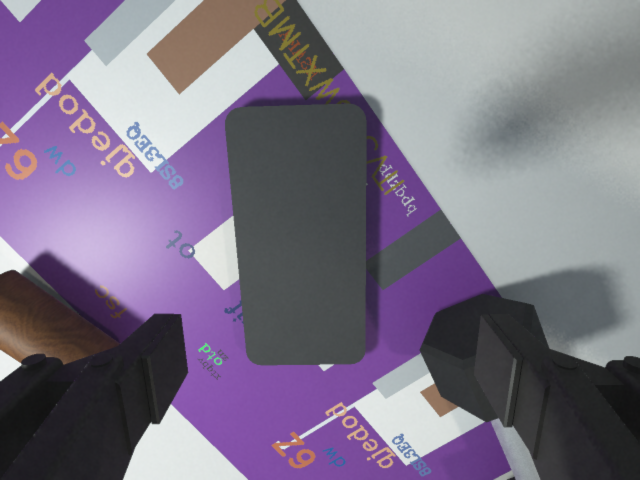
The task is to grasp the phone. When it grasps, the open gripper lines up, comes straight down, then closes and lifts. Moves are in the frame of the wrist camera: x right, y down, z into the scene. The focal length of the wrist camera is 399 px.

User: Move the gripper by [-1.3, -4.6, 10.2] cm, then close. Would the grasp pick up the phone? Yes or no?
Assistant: Yes

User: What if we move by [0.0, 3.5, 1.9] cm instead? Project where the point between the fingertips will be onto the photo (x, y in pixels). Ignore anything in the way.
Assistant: [328, 432]

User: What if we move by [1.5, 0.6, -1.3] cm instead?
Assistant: [390, 380]

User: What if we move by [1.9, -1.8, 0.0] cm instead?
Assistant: [394, 284]

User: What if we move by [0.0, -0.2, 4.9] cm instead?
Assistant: [326, 308]
